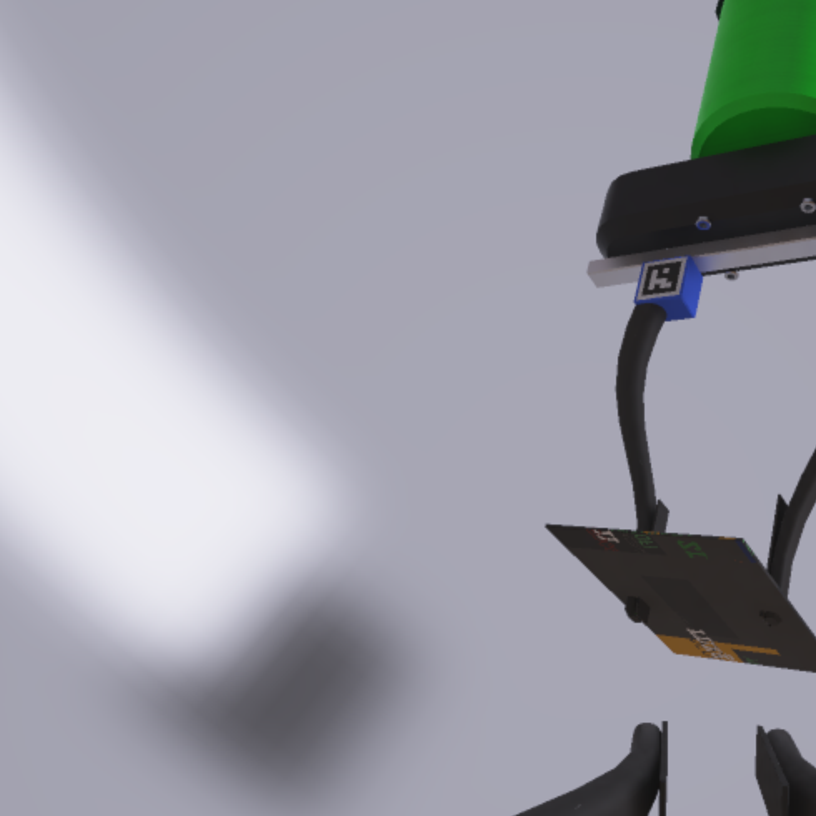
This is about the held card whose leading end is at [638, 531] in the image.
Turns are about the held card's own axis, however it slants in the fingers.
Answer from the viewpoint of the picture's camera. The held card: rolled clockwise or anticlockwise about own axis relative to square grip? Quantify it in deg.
5.6° clockwise
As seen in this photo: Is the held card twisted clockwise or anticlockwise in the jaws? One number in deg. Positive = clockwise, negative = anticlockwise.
5.6
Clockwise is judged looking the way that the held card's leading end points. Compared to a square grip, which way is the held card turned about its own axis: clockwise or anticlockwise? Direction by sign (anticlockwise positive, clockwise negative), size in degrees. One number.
5.6
